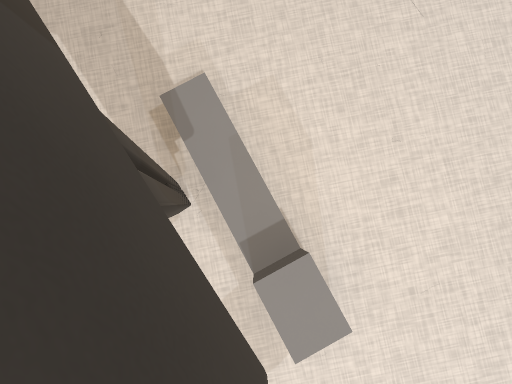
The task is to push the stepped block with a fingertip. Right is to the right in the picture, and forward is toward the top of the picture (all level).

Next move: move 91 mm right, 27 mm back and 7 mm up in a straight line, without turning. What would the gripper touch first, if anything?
The stepped block
